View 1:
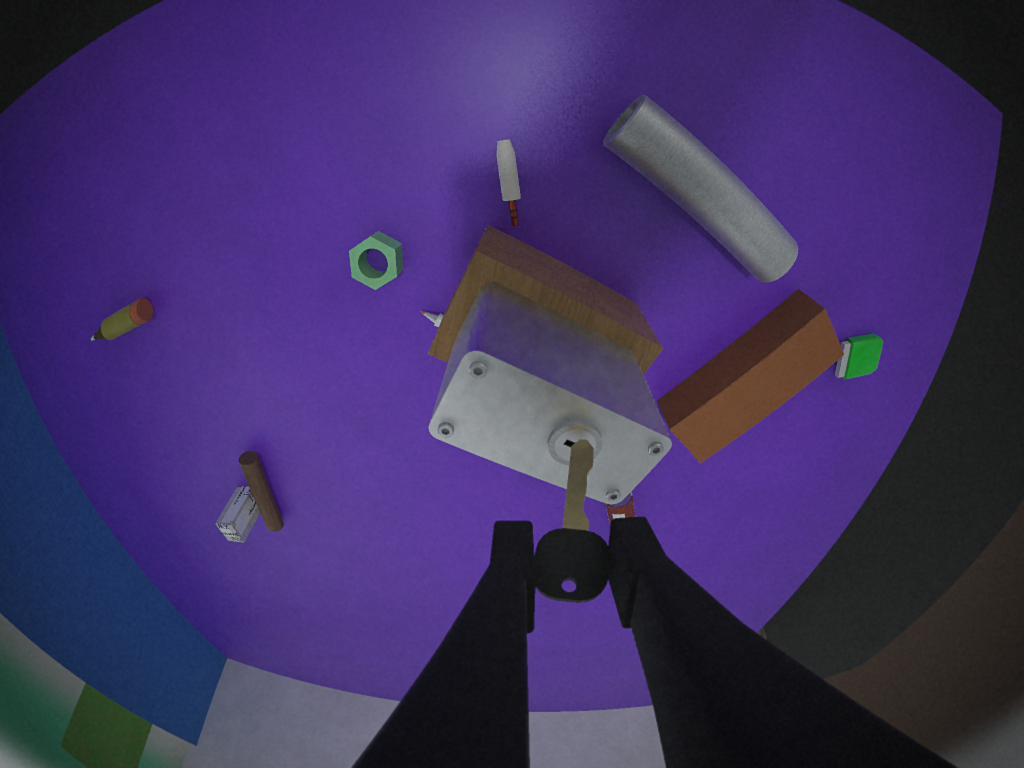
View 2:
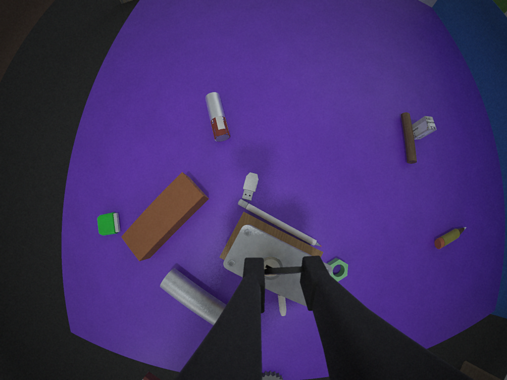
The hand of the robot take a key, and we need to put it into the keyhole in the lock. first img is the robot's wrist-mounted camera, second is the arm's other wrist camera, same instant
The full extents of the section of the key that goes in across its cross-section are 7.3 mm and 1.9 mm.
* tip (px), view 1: (583, 441)
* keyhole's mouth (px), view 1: (575, 445)
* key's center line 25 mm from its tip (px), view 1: (577, 513)
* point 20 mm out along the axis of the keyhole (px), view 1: (581, 491)
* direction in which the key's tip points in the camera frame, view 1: [0.16, -0.74, 0.65]
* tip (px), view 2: (267, 274)
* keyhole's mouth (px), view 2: (270, 268)
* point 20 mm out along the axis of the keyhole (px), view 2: (272, 274)
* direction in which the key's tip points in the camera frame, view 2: [-0.14, 0.42, 0.90]
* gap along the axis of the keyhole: 0.0022 m
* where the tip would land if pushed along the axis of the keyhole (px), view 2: (267, 273)
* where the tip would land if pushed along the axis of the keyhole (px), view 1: (582, 436)
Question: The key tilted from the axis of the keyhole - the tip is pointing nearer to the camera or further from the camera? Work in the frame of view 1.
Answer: nearer
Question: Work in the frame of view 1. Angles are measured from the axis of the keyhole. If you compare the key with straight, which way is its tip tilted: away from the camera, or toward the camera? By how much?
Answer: Toward the camera, 14 degrees
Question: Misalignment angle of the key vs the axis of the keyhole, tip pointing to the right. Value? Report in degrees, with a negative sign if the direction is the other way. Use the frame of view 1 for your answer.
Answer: 11
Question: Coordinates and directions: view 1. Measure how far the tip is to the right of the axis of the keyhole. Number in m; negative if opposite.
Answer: 0.0028
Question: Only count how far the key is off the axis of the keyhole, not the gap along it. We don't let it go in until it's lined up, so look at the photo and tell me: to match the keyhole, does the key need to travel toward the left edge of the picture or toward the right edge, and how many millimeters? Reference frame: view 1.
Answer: Toward the left edge, 2.8 mm
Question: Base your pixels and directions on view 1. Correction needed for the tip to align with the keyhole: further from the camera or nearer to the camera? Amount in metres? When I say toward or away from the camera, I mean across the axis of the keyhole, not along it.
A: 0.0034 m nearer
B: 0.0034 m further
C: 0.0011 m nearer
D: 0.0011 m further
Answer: B
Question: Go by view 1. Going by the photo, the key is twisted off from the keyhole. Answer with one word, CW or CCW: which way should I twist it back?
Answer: CW
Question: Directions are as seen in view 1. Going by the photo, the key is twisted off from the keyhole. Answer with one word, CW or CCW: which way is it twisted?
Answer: CCW
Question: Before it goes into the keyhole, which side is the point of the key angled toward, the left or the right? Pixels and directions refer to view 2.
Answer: It's angled toward the left.
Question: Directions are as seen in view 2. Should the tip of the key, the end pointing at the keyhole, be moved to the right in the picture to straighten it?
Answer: Yes
